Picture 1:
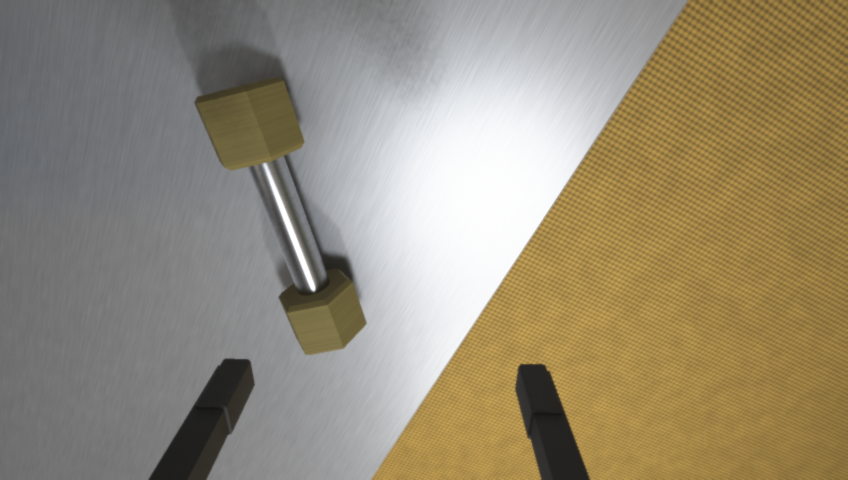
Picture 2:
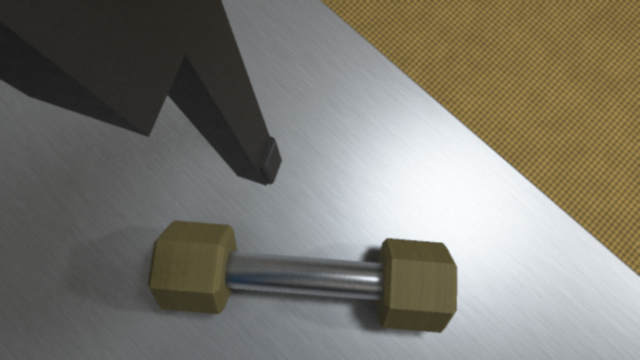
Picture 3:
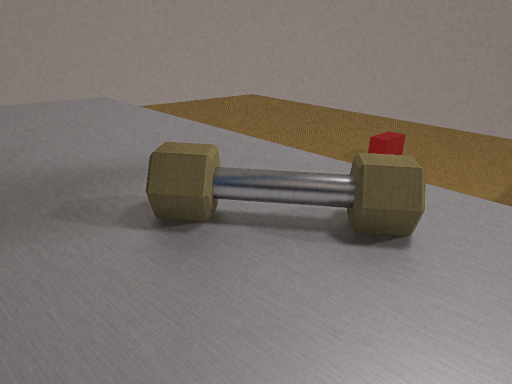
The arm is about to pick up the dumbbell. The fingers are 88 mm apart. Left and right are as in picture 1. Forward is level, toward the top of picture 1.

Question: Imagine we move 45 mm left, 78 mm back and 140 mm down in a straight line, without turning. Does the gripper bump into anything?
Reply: No
